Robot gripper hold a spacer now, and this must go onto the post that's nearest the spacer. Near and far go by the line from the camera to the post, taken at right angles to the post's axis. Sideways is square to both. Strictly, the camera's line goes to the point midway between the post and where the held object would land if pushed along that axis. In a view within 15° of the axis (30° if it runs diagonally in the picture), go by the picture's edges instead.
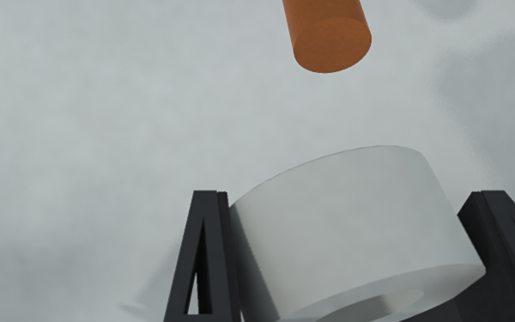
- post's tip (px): [332, 46]
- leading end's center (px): [319, 201]
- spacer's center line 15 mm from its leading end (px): [361, 300]
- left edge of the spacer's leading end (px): [219, 238]
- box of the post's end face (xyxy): [293, 17, 371, 73]
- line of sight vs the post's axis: 46°
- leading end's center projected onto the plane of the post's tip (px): [288, 52]
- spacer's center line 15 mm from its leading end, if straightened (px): [339, 297]
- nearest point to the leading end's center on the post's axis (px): [373, 196]

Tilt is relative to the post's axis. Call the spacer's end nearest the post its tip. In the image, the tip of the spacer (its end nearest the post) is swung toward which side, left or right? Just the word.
left

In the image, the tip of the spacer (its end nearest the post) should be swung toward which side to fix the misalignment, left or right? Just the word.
right

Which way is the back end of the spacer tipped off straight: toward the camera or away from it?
The back end is tipped away from the camera.

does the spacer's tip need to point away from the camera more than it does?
yes

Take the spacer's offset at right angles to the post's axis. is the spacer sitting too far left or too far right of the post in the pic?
too far left

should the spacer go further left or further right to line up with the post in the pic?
further right
